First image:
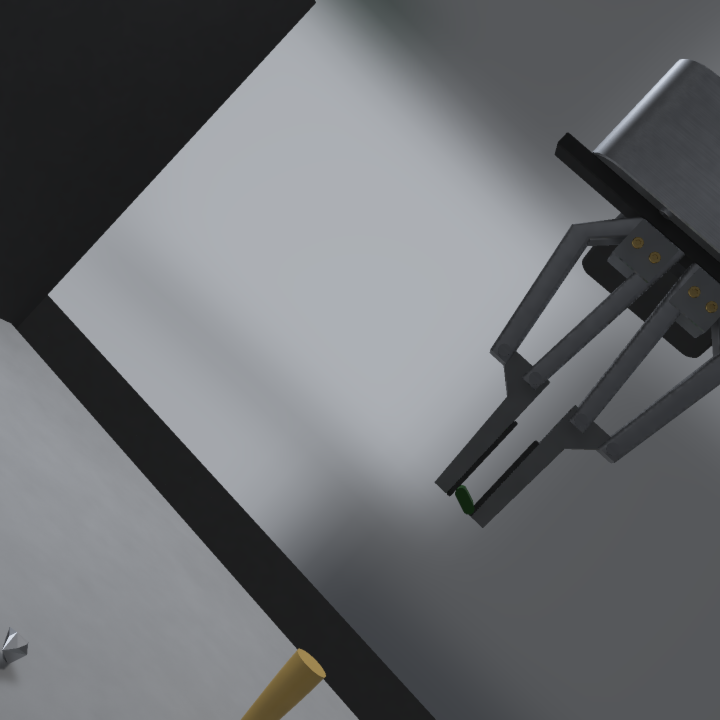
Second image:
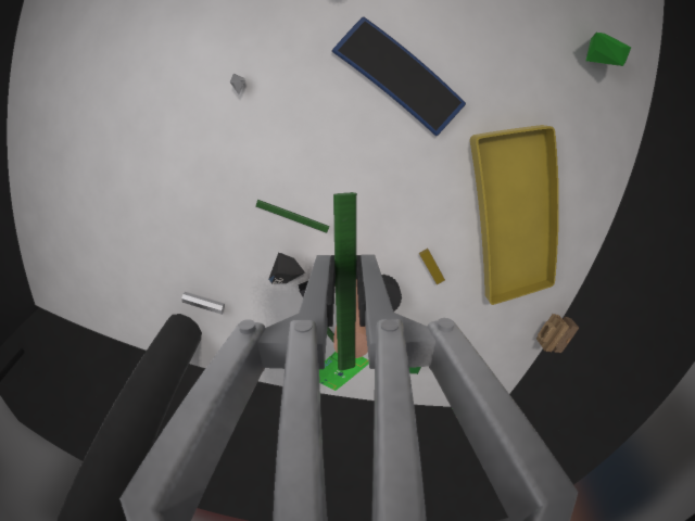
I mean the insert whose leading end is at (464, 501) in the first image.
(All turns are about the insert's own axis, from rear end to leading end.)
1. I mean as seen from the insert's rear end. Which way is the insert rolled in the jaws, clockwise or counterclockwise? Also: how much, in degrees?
20 degrees counterclockwise

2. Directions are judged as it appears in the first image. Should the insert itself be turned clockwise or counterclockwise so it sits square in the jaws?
Counterclockwise

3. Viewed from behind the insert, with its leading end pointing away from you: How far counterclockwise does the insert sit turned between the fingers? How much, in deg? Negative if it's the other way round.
20

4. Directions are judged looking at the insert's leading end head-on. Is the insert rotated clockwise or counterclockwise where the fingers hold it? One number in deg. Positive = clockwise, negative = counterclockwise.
20
